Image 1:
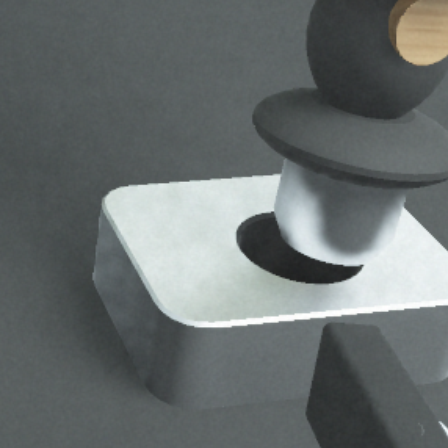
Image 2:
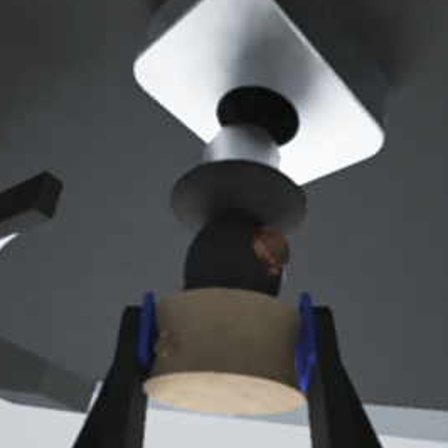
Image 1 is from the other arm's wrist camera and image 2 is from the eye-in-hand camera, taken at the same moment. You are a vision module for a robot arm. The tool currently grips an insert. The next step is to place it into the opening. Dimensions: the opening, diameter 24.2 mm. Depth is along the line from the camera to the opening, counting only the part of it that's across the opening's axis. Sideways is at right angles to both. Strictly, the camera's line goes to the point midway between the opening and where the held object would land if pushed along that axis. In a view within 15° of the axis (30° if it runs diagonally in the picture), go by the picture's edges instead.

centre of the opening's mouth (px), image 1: (299, 246)
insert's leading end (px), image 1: (327, 242)
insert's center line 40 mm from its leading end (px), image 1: (375, 55)
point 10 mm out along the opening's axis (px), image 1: (307, 205)
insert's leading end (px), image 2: (243, 144)
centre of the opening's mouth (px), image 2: (257, 120)
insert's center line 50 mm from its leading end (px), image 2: (231, 290)
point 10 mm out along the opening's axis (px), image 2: (250, 145)
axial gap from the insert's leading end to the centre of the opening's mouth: 5 mm
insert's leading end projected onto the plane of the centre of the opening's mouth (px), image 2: (246, 132)
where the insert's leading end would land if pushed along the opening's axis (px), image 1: (322, 263)
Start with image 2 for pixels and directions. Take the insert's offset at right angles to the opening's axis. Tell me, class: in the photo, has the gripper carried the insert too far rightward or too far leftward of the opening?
It has carried it too far leftward.
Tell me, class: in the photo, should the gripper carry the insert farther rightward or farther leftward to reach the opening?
It should carry it farther rightward.
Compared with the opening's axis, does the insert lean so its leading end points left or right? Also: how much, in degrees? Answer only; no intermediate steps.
left, 9°
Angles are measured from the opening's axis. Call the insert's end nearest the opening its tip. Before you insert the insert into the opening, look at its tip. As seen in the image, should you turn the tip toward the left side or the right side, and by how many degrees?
The right side, 9 degrees
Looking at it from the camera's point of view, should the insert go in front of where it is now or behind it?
front
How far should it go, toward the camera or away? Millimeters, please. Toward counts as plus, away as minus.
+6 mm
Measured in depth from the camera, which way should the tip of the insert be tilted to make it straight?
Toward the camera
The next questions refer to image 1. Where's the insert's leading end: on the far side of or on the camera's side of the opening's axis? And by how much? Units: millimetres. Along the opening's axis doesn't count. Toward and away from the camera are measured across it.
camera's side, 4 mm
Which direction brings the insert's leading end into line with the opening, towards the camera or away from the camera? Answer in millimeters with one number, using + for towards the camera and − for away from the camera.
-4
